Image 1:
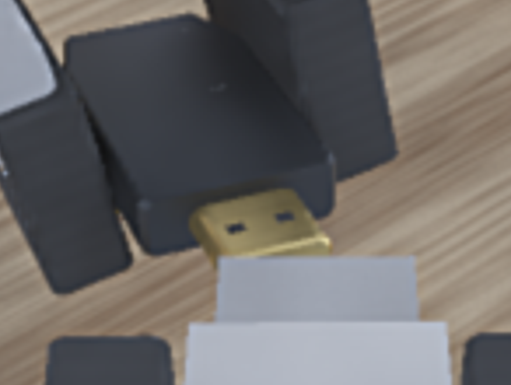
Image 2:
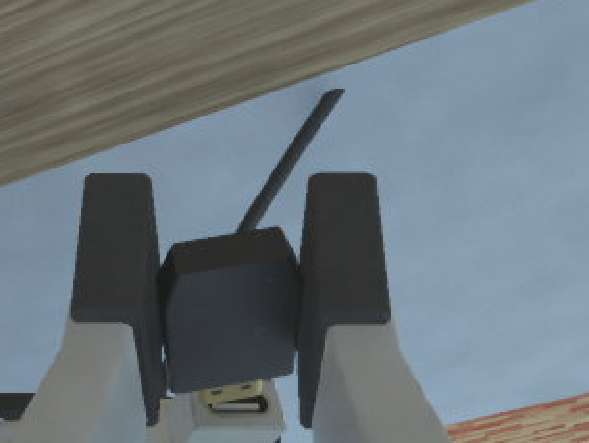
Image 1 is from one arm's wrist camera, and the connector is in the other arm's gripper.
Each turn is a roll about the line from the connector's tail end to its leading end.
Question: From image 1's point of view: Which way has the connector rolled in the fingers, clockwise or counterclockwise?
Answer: clockwise
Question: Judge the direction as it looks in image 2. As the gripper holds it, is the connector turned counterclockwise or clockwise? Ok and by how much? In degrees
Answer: 11° counterclockwise
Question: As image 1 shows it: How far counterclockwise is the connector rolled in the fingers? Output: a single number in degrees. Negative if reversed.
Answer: -11
